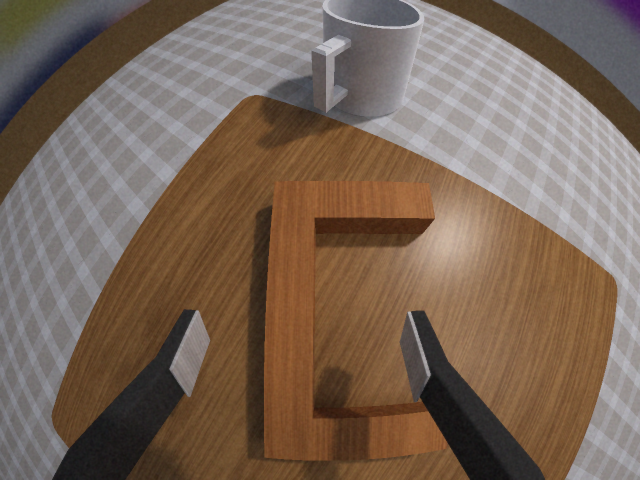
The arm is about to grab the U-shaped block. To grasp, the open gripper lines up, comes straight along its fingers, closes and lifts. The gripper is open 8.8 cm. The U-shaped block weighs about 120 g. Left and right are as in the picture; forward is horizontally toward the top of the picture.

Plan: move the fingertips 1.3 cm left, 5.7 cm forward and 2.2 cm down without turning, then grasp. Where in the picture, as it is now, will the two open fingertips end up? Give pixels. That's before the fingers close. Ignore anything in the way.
[209, 227] and [361, 225]

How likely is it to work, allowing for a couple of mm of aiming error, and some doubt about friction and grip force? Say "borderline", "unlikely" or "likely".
likely

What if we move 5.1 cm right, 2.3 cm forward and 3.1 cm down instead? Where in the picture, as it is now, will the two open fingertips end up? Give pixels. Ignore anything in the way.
[318, 290] and [466, 284]

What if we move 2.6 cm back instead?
[203, 381] and [404, 385]
